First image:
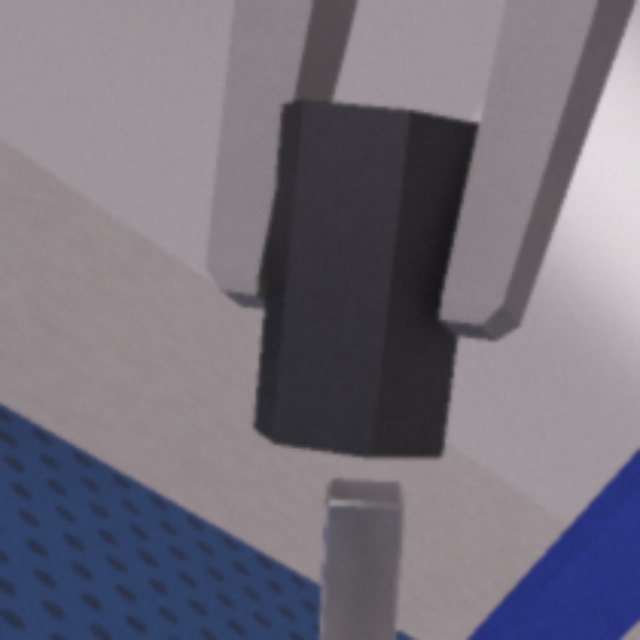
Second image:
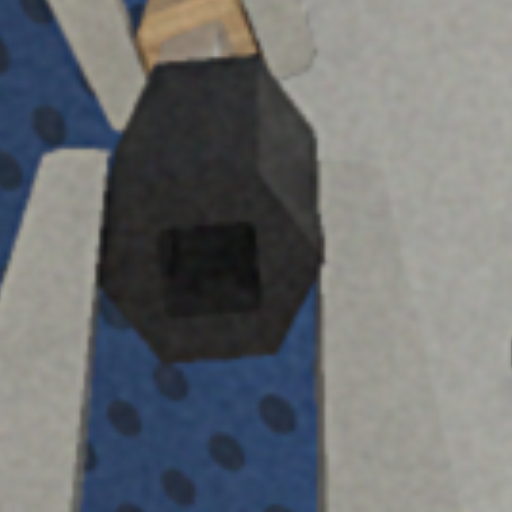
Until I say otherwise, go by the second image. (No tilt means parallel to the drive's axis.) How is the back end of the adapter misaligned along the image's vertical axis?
Tilted down
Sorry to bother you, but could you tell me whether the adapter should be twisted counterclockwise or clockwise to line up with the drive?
Counterclockwise
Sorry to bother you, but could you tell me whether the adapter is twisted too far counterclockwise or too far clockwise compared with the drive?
Clockwise
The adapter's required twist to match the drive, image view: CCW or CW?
CCW
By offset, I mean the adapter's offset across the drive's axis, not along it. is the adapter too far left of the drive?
no
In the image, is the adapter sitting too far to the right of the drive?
Yes
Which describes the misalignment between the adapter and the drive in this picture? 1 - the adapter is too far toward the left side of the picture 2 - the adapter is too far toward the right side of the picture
2
